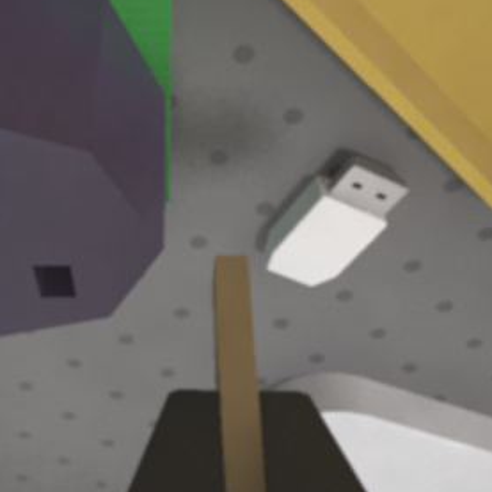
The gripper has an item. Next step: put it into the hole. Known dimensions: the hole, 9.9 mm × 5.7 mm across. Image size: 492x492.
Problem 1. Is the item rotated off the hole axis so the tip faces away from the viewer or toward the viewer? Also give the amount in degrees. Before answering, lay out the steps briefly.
If it were straight, the item would be seen about 60° from end-on
It's seen about 58° from end-on
Its rear end leans 60 - 58 = 2° toward the viewer, so its tip points away from the viewer
Answer: away, 2°
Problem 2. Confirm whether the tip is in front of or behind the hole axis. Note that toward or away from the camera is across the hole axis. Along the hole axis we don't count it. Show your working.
Tip at x=229, y=272, hole at x=55, y=281
Gap along the axis ≈ 2.3 mm
Pushed straight in, it lands at x=228, y=258
Its miss has a component of 30.4 px toward the viewer
Scale that way ≈ 3.41 px/mm
Offset = 30.4 / 3.41 = 8.9 mm
Answer: in front
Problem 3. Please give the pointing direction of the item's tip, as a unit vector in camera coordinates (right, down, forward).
[0.02, -0.73, 0.68]
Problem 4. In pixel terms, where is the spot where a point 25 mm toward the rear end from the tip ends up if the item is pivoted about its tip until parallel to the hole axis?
x=238, y=456
